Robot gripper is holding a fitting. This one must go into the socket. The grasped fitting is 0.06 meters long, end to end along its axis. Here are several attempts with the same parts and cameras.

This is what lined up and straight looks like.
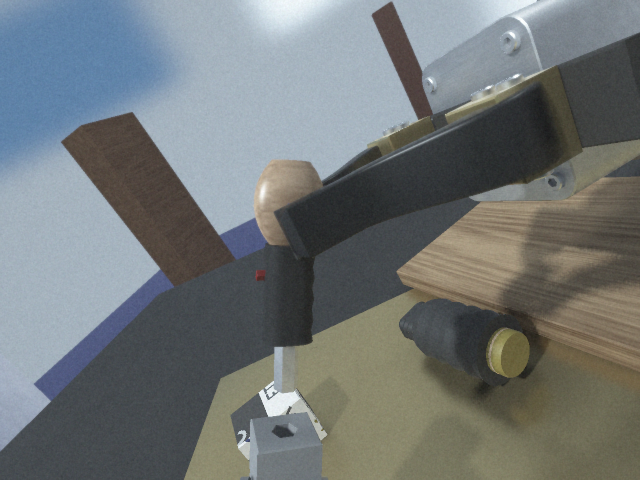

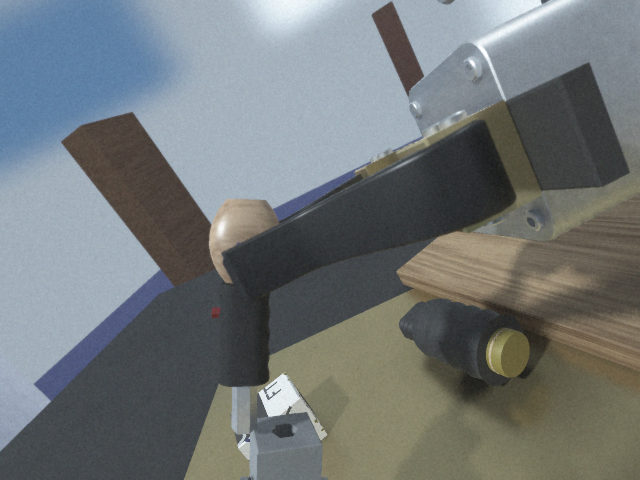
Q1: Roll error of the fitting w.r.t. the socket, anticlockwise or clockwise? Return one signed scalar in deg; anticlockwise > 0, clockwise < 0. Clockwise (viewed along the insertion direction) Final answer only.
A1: -10
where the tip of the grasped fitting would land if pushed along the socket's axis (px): (244,435)
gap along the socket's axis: 1.8 mm

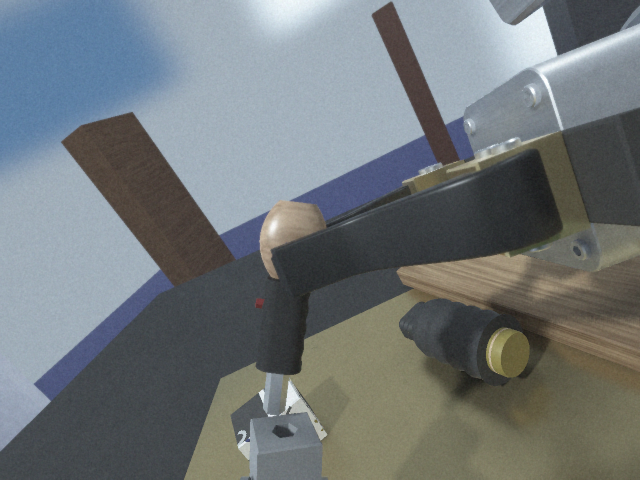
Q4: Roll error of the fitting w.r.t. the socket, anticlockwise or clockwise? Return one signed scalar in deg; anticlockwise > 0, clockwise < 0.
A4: -16
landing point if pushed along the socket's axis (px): (273,416)
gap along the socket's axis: 1.9 mm
